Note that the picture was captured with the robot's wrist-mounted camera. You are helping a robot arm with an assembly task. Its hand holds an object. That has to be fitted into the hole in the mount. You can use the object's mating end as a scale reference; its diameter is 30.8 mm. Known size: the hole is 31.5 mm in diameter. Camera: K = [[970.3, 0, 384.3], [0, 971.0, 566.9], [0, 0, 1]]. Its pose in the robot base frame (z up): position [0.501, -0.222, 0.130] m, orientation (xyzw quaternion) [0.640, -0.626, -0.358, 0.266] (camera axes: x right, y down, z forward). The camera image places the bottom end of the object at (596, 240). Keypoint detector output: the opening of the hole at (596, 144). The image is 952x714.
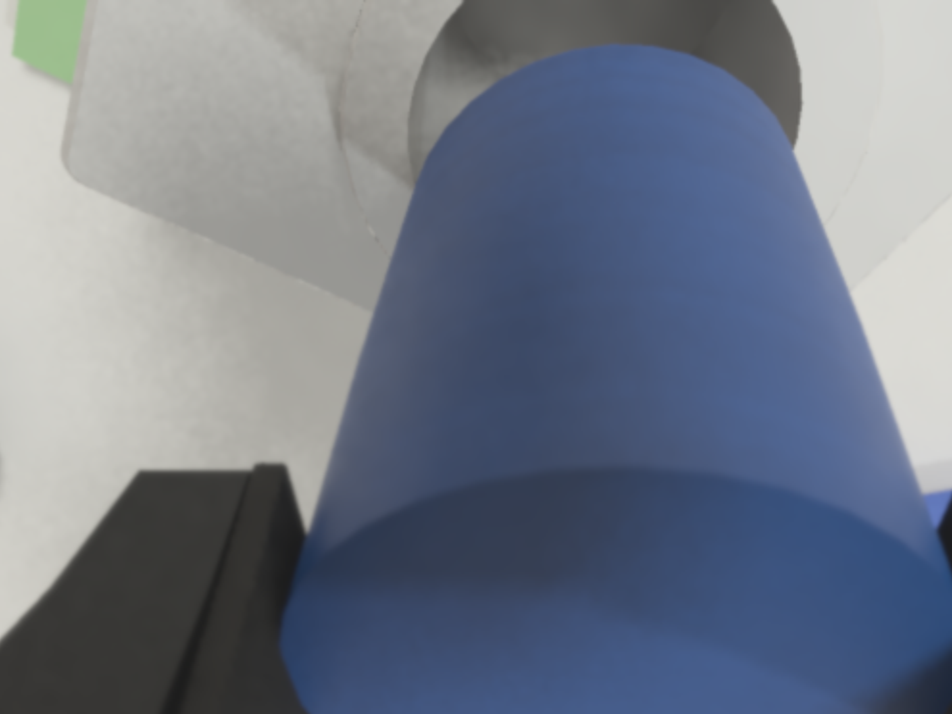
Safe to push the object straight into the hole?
Yes. It's lined up and straight, so guide it straight in.
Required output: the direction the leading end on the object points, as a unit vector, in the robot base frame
[0.00, 0.00, -1.00]
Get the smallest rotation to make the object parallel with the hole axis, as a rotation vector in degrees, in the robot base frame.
[0, 0, 0]
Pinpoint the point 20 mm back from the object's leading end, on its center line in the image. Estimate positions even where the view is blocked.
(598, 431)
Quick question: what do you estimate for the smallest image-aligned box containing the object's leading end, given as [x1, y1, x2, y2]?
[408, 45, 800, 383]
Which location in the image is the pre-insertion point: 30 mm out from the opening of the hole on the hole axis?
(599, 391)
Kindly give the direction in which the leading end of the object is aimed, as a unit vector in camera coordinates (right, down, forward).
[0.13, -0.79, 0.60]
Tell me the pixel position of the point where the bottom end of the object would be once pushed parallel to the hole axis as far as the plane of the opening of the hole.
(595, 144)
